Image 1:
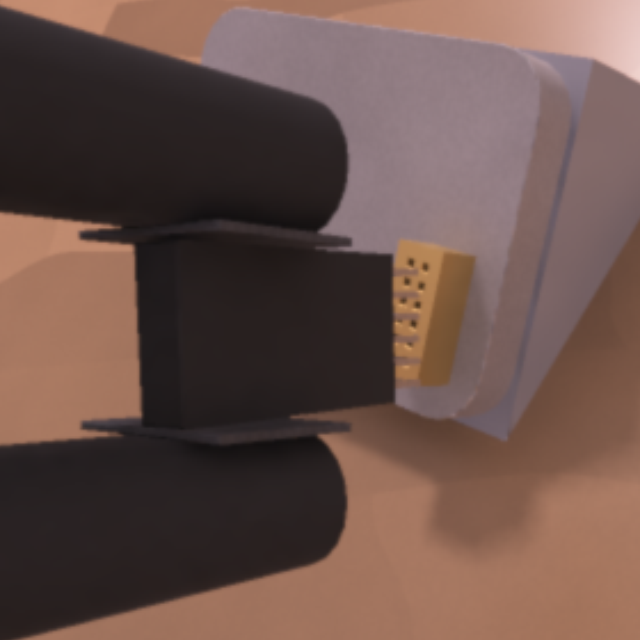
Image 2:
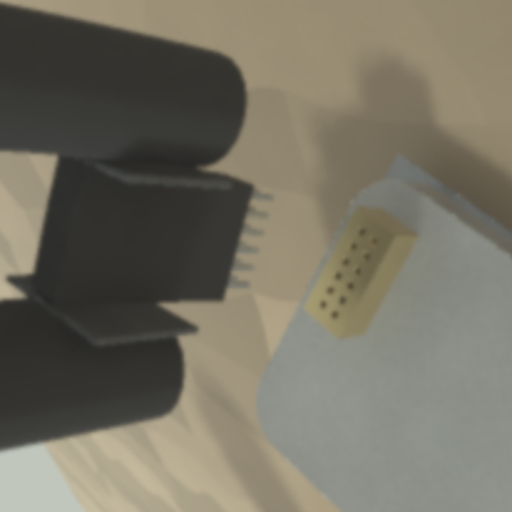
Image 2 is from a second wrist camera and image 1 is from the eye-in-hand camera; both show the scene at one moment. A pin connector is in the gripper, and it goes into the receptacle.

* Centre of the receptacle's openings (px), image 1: (407, 312)
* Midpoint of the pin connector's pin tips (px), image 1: (408, 327)
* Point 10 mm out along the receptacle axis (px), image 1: (352, 309)
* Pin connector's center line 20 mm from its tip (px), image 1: (274, 331)
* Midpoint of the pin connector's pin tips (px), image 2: (253, 238)
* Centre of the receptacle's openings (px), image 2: (347, 273)
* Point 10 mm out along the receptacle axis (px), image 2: (304, 276)
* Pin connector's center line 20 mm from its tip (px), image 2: (143, 231)
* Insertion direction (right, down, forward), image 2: [0.52, -0.04, 0.86]
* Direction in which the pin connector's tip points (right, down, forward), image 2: [0.53, 0.01, 0.85]
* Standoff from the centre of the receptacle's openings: 11 mm
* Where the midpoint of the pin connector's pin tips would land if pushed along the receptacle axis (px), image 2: (300, 238)
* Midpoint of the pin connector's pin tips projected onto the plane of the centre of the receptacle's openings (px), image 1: (466, 329)
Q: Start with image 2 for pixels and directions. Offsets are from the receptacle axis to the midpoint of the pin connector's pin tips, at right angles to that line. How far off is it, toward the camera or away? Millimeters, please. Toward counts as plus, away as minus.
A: -8 mm
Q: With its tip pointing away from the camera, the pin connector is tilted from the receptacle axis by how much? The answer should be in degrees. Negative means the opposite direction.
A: -1
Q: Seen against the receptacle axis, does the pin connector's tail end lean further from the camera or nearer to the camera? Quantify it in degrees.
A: 1° further
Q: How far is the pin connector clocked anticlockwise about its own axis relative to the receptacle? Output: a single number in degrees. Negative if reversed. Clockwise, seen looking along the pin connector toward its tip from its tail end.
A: 15
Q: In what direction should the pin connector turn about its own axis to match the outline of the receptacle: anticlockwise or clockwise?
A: Clockwise
